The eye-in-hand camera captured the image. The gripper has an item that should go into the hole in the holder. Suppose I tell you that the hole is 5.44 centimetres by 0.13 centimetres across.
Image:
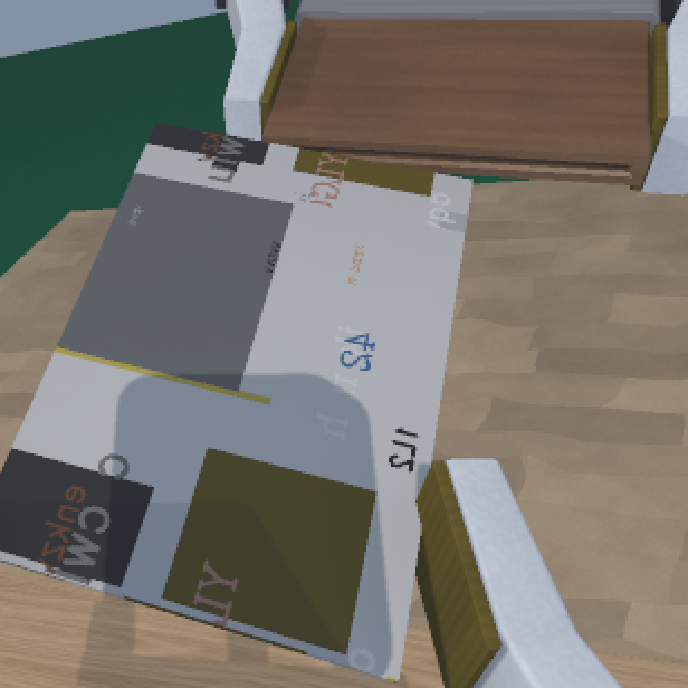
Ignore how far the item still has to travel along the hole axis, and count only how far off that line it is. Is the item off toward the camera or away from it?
away
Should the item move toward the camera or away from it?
toward
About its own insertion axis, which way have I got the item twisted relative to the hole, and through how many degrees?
Clockwise, through 9 degrees.
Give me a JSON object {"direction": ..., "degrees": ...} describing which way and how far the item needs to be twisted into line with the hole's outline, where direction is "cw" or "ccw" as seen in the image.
{"direction": "ccw", "degrees": 9}
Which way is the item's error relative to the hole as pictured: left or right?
Left
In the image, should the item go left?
No
